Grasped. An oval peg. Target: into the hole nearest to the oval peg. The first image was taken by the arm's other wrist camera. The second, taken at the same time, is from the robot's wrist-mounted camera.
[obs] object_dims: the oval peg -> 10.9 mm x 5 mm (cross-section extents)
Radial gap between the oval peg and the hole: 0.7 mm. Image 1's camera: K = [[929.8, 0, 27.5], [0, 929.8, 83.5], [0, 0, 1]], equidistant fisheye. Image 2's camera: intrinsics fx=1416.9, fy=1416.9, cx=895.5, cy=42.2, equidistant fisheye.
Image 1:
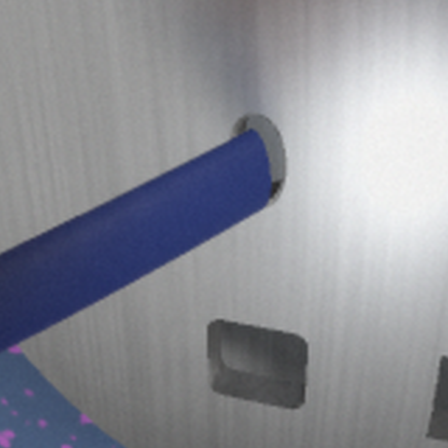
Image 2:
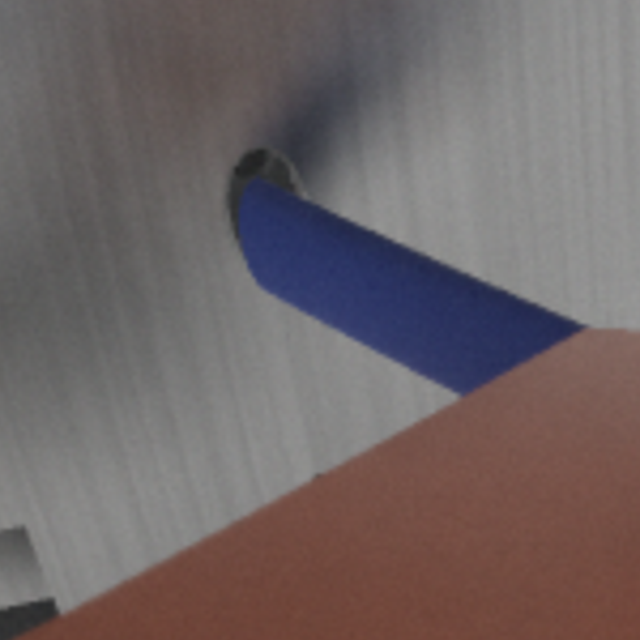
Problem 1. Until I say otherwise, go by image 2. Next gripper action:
Tilt the oval peg's back end 29° to the left and 3° toward the viewer, pivoting on its leading end. Twist it 2° clockwise, as seen from its back end. Shift the oval peg 0.7 mm to the right. Then guide it straight in.
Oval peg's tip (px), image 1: (256, 170)
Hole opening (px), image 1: (256, 162)
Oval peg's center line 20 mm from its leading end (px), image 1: (123, 241)
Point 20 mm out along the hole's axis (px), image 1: (202, 256)
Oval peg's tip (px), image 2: (265, 236)
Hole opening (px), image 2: (267, 217)
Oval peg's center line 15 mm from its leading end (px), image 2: (380, 295)
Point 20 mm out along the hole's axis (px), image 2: (308, 341)
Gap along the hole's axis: 2.5 mm
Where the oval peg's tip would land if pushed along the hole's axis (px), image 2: (261, 223)
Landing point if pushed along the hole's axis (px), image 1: (261, 160)

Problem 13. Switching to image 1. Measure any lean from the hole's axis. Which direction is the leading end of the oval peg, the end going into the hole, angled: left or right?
right
